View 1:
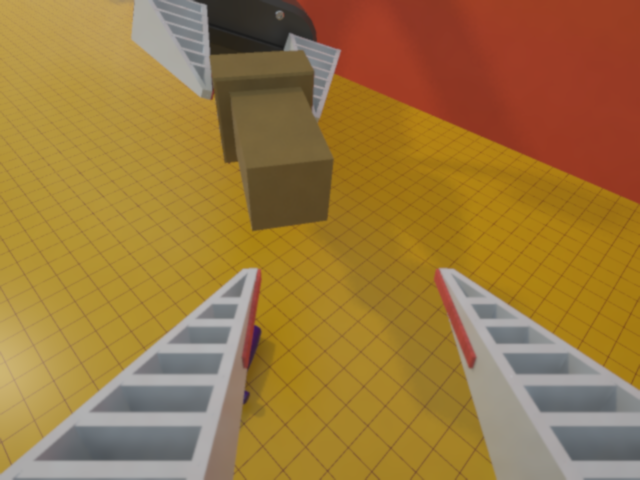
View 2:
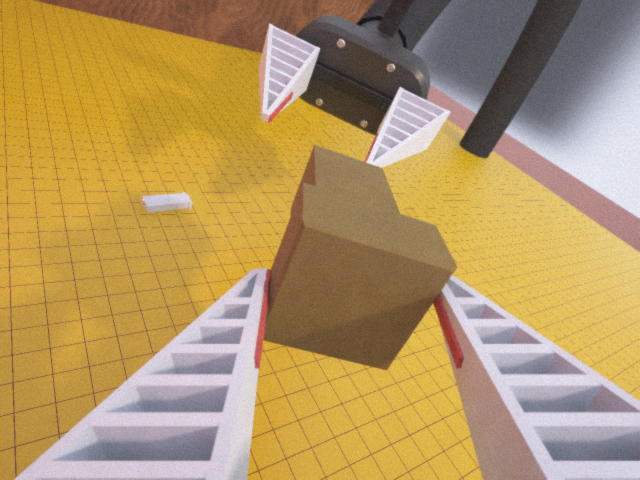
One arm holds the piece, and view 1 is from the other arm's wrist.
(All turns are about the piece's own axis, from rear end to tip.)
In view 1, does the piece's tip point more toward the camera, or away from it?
Toward

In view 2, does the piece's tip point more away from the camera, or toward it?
Away

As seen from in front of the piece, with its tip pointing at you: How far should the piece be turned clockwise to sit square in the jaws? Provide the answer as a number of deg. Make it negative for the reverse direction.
20
